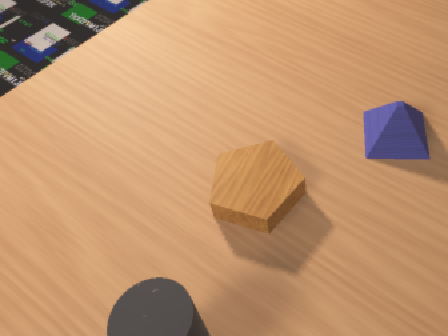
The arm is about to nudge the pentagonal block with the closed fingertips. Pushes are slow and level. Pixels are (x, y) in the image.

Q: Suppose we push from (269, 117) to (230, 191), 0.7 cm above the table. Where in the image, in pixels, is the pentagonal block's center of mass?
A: (256, 185)

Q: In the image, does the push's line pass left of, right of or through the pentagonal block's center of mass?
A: Left of it

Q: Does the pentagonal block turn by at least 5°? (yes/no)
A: yes
